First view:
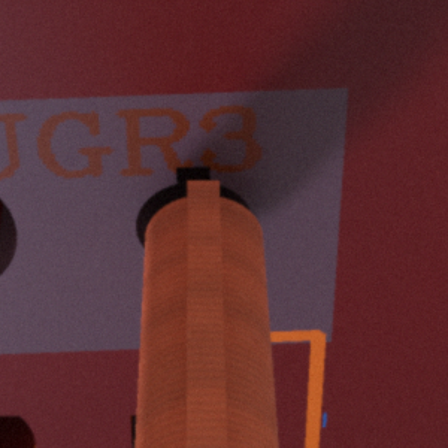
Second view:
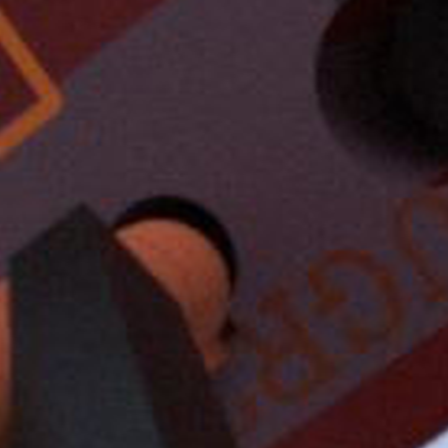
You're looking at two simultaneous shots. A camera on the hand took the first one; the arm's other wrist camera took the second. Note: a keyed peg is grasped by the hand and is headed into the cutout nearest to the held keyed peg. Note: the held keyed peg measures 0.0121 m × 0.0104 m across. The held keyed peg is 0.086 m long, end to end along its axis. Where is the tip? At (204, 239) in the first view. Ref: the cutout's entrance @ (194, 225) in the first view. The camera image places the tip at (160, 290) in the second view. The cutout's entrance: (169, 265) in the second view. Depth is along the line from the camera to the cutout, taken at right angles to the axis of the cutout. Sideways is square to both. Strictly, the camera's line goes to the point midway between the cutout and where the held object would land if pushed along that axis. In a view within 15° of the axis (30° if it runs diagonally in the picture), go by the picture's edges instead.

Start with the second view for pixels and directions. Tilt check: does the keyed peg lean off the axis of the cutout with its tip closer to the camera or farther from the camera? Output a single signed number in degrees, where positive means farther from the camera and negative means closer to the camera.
+3
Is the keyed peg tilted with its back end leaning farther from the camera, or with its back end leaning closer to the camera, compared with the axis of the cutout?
Closer
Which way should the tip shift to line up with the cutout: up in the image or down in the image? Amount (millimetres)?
Up, 1.3 mm
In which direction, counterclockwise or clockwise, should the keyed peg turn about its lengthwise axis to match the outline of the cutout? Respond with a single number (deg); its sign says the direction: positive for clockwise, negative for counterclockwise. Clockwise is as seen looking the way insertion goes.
0
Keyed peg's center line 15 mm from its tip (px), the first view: (206, 384)
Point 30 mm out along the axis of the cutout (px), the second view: (46, 330)
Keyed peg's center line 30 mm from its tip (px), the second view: (52, 350)
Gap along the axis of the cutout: 3.0 mm
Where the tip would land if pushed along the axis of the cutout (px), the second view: (171, 284)
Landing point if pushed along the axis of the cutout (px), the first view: (202, 215)
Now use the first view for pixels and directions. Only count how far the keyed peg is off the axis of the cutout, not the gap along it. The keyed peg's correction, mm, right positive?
-0.8 mm
